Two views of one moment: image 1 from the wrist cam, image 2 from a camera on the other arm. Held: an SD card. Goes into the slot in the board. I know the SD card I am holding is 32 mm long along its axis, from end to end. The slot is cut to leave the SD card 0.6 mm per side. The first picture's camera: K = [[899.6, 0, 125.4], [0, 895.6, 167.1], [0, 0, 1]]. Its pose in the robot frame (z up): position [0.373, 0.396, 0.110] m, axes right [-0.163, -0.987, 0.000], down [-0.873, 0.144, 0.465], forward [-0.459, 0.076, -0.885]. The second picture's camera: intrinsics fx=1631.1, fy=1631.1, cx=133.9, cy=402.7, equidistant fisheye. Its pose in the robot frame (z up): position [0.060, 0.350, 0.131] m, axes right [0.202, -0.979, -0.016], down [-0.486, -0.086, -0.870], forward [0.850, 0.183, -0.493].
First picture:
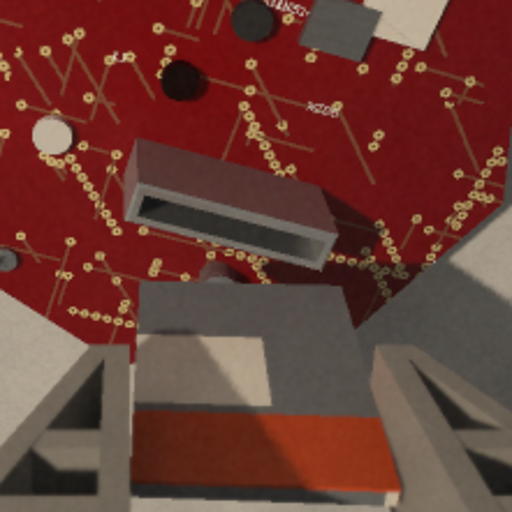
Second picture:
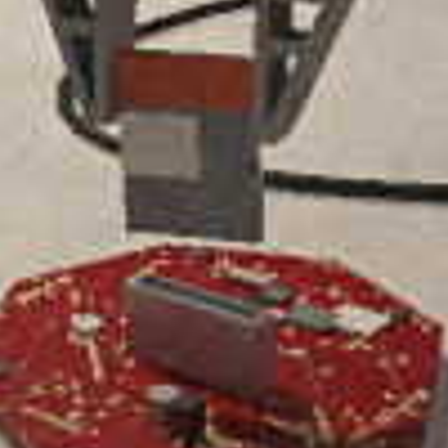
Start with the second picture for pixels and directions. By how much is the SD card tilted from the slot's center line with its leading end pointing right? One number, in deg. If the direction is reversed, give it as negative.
2.2
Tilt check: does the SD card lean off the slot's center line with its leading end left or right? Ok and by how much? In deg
right, 2.2°
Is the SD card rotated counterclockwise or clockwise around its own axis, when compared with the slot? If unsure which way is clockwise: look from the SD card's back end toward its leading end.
counterclockwise
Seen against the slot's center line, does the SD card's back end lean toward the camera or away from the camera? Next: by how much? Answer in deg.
away, 1.6°
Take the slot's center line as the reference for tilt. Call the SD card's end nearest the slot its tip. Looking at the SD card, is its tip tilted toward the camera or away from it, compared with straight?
toward
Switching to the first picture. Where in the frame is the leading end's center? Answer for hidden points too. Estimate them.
[239, 289]
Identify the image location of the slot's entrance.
[232, 229]
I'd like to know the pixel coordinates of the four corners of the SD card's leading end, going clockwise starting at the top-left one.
[139, 279], [340, 284], [338, 299], [139, 293]
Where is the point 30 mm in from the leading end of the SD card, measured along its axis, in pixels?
[261, 478]
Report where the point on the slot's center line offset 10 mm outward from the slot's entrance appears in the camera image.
[241, 272]
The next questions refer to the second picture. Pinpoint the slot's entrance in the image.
[198, 296]
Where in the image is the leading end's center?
[194, 236]
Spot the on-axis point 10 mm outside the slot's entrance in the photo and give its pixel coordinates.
[198, 243]
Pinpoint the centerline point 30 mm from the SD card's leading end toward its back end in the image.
[187, 64]
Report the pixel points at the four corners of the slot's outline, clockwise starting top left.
[134, 281], [145, 275], [265, 312], [254, 319]
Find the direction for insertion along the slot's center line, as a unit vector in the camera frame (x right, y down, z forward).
[0.02, 0.87, 0.49]
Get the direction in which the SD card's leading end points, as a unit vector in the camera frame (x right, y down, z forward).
[0.05, 0.88, 0.47]
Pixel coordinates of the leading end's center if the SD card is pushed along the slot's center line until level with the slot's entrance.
[194, 299]
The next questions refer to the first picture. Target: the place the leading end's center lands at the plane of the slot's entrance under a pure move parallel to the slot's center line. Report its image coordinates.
[229, 237]
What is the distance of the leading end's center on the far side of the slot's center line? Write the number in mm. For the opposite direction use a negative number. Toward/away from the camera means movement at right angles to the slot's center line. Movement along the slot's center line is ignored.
1
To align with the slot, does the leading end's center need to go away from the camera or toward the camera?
toward
